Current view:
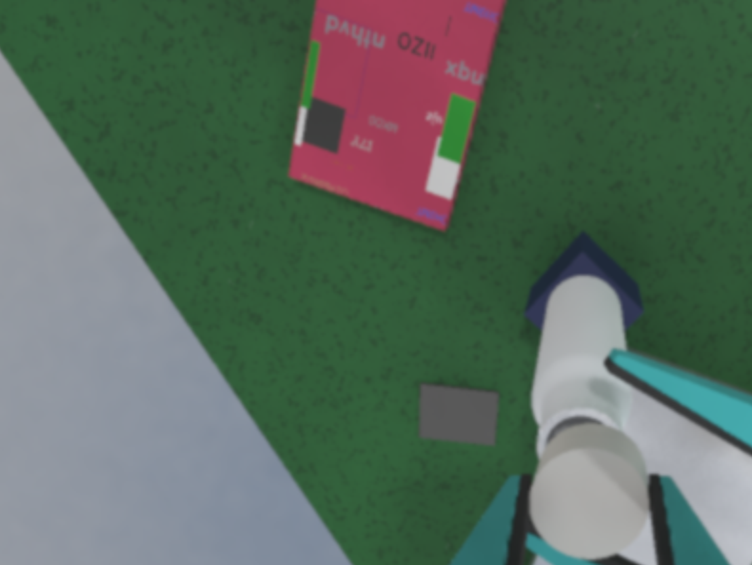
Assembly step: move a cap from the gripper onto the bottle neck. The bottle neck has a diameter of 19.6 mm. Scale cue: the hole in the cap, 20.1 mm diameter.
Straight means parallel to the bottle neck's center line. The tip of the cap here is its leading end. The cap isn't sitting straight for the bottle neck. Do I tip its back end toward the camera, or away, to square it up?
Away

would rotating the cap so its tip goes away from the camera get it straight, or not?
no

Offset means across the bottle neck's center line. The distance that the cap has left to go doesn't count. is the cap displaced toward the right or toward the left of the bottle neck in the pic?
toward the right

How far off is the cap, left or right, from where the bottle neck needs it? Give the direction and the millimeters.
2.6 mm right

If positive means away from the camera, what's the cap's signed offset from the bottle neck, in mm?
-0.8 mm

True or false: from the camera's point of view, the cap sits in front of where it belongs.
True

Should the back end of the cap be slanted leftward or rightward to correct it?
It should be slanted rightward.

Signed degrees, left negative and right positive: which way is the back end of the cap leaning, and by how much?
-2°
